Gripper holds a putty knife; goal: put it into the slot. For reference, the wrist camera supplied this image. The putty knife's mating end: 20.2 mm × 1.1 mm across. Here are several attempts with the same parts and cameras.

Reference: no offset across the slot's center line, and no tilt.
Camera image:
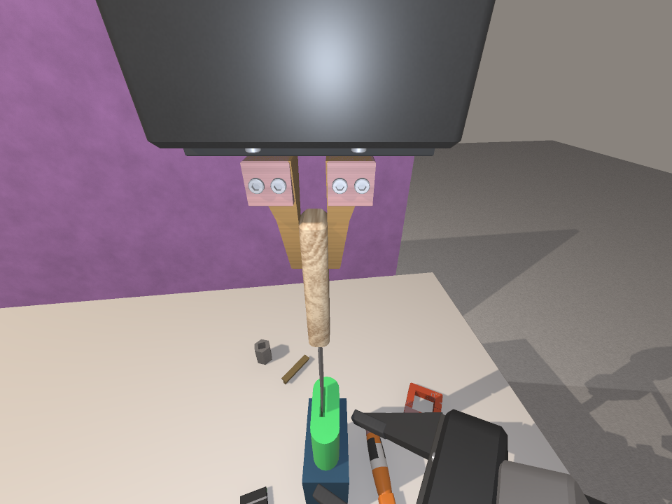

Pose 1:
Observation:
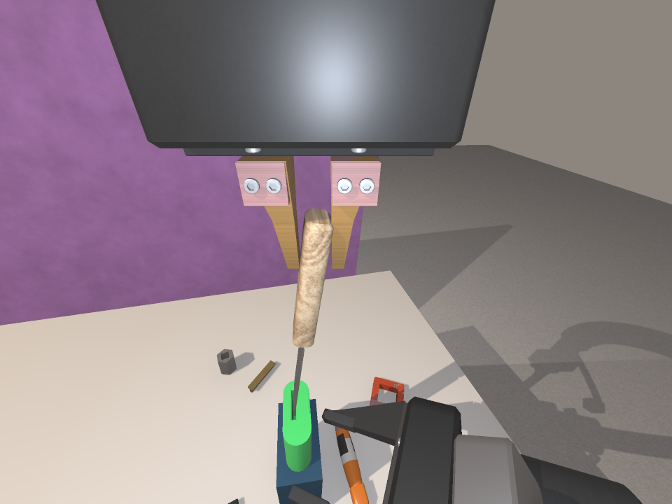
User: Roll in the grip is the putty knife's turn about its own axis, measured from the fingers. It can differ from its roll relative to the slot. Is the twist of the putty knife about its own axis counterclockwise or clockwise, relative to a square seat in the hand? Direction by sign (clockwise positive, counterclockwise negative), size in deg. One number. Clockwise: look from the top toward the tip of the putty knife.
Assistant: -7
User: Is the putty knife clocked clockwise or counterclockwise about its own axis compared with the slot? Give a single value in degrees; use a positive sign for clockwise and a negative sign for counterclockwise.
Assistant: +1
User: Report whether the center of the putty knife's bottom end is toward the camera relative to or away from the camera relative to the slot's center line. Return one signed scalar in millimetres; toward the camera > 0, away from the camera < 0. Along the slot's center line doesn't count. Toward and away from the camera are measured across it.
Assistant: +3
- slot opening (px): (293, 403)
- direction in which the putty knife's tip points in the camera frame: [-0.16, 0.83, 0.54]

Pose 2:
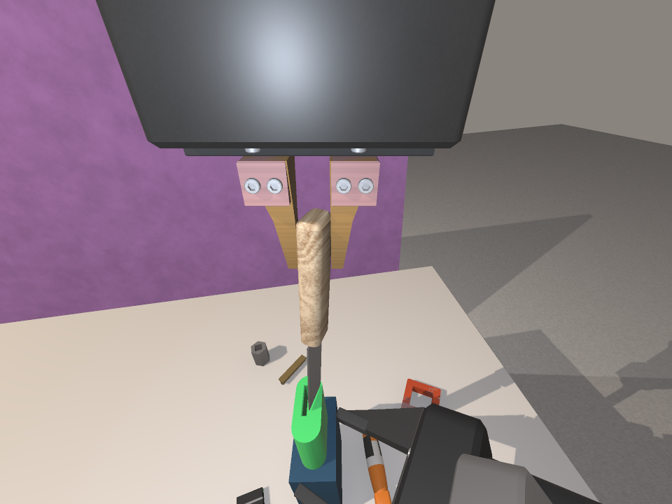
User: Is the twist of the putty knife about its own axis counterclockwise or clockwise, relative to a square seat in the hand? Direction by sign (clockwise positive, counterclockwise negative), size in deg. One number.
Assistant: +20
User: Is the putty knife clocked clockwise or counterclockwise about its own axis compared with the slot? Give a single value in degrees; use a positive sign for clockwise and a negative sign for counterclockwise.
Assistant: +20
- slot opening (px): (305, 399)
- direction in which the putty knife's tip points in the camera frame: [-0.04, 0.82, 0.56]

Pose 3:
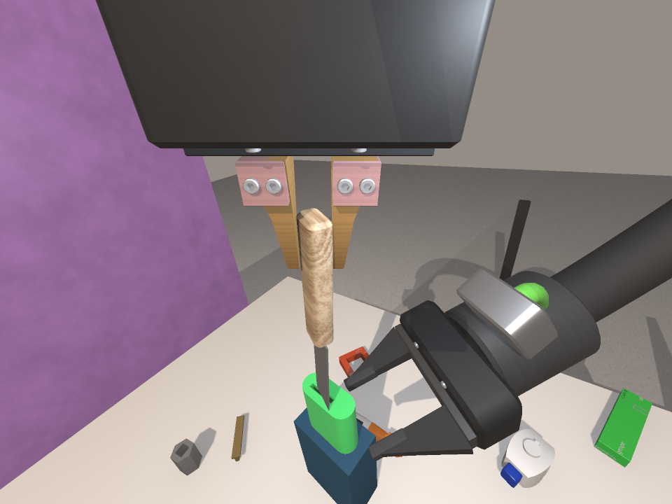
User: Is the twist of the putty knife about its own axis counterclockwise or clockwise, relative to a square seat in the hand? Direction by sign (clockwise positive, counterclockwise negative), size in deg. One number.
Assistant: -27
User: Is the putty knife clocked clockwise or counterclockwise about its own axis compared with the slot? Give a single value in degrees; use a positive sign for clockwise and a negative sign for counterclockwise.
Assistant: +21
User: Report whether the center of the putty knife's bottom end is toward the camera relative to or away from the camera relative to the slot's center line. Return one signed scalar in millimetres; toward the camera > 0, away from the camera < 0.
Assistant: +6
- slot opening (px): (321, 392)
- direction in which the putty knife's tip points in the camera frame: [0.00, 0.83, 0.56]

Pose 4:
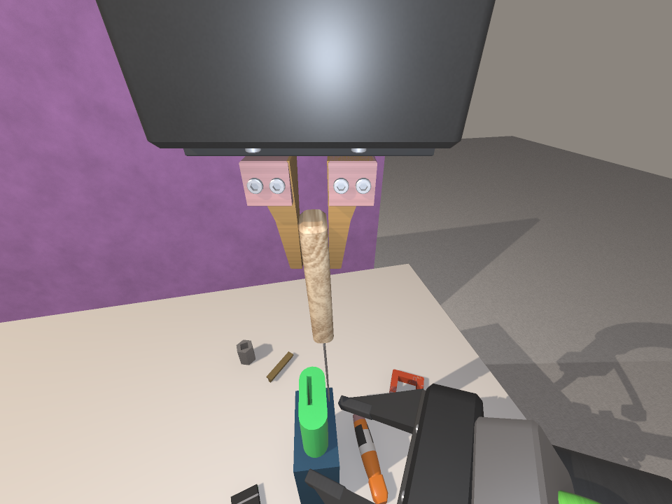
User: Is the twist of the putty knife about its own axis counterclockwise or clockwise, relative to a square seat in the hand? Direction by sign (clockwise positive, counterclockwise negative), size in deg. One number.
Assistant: -5
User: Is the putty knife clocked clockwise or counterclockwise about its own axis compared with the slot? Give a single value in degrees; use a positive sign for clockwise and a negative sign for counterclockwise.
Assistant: +1
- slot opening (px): (309, 389)
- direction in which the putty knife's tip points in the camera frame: [0.03, 0.79, 0.61]

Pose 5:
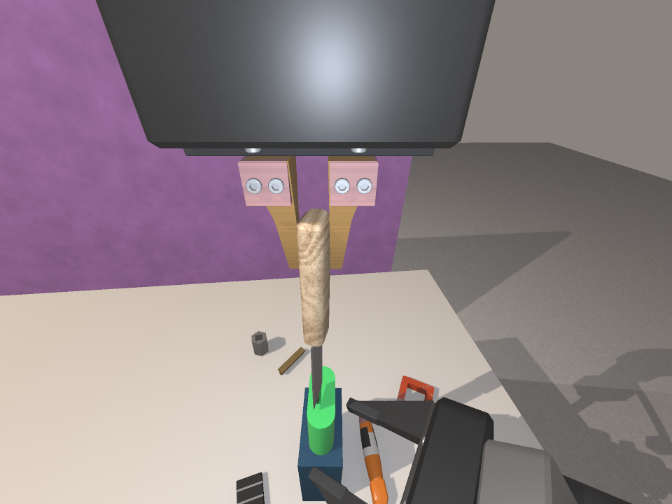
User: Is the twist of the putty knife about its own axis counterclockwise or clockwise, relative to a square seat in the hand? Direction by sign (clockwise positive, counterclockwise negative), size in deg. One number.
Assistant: +14
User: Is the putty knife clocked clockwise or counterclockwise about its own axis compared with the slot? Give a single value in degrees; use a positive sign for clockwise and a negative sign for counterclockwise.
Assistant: +14
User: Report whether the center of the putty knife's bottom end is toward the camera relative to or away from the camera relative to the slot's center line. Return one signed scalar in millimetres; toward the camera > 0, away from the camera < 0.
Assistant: +8
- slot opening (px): (319, 388)
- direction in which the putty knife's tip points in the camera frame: [-0.03, 0.82, 0.57]

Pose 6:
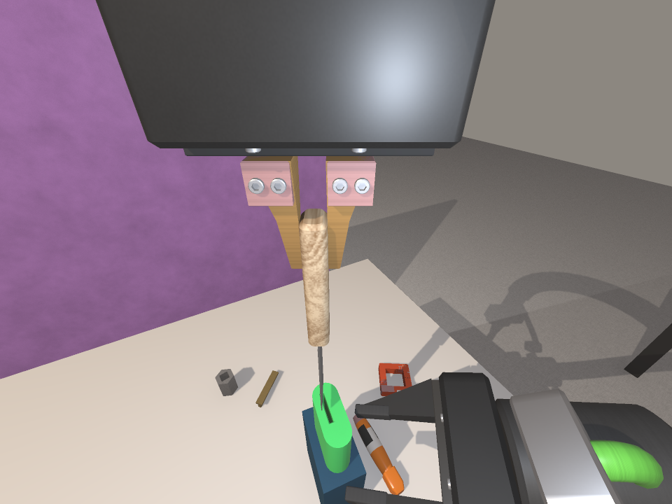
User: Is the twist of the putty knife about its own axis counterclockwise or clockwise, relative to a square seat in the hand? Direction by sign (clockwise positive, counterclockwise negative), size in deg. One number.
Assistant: 0
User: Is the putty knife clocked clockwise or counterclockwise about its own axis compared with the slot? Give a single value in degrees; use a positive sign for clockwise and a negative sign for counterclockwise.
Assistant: +21
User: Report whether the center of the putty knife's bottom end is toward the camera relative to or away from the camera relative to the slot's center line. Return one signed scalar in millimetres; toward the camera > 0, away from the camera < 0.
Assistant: -3
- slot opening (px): (326, 407)
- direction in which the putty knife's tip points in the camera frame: [0.00, 0.82, 0.57]

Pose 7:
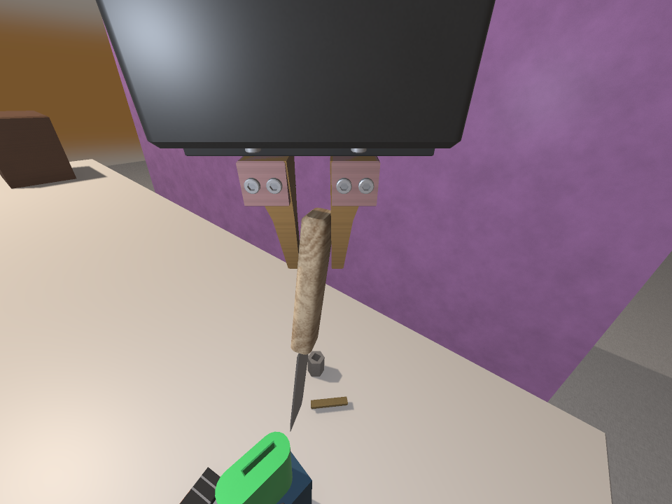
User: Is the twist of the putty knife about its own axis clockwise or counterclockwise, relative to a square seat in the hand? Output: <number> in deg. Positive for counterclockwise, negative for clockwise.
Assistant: -15
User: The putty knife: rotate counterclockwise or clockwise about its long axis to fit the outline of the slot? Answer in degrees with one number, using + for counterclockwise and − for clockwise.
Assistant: -30
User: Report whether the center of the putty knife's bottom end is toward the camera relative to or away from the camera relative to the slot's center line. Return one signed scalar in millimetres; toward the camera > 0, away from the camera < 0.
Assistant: -17
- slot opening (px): (260, 457)
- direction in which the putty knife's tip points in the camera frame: [-0.14, 0.88, 0.45]
